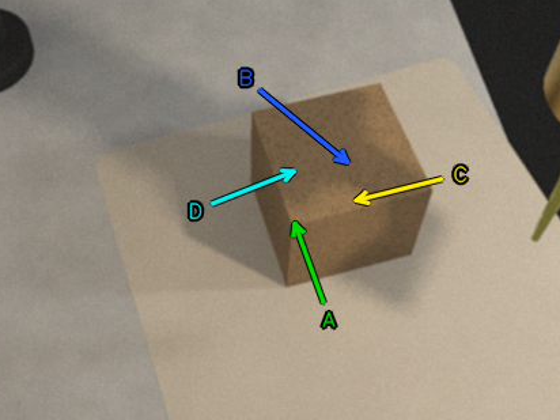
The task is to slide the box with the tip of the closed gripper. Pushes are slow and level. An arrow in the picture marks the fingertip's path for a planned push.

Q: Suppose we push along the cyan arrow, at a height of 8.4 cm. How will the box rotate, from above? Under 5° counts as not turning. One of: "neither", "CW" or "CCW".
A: neither
